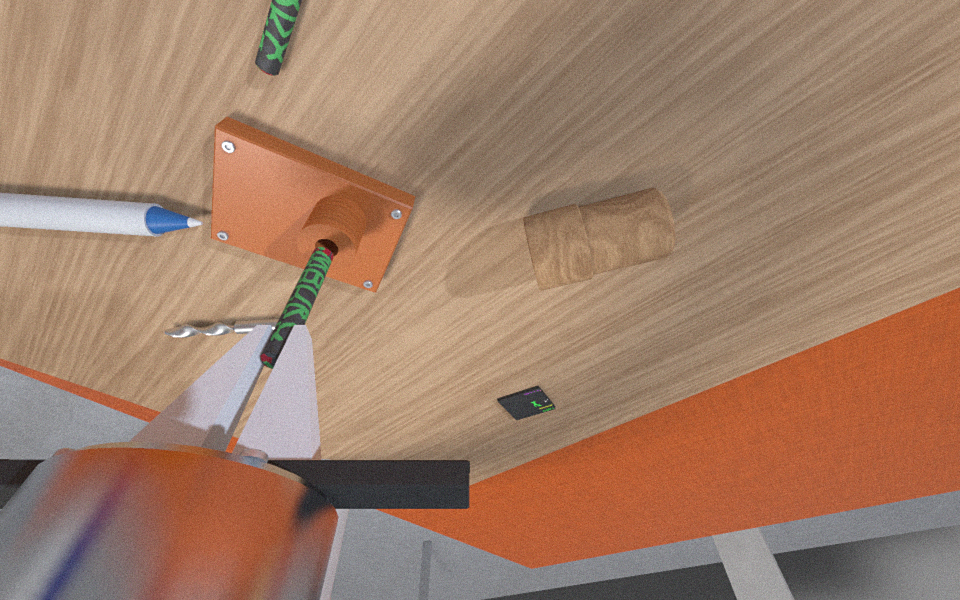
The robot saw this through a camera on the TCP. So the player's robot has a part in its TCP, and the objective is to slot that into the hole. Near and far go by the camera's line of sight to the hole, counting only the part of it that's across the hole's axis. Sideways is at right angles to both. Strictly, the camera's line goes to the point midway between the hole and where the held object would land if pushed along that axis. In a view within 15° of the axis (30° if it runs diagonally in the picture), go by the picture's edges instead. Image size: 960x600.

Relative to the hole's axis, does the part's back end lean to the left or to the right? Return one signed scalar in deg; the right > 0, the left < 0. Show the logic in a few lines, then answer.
Leading end at (323, 253)
50 mm back along its center line: (276, 354)
If it were straight, that would be at (277, 354)
The difference has a component of 0.9 px to the left
At about 3.64 px/mm, that's 0.9 / 3.64 = 0.2 mm
Its back end leans asin(0.2 / 50) = 0° that way
Answer: 0
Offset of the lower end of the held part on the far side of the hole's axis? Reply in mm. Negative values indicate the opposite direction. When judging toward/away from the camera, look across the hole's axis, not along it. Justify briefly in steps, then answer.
Leading end at (323, 253), hole at (326, 248)
Gap along the axis ≈ 4.6 mm
Pushed straight in, it lands at (326, 246)
Its miss has a component of 1.2 px nearer to the camera
Scale that way ≈ 1.9 px/mm
Offset = 1.2 / 1.9 = 0.6 mm
Answer: -0.6
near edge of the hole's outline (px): (330, 240)
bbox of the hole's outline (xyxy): [314, 238, 338, 257]
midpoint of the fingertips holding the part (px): (285, 330)
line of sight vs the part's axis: 42 deg
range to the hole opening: 17.0 cm
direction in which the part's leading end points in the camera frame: [-0.01, -0.69, 0.72]
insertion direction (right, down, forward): [-0.01, -0.69, 0.72]
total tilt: 0 deg
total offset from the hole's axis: 0.6 mm
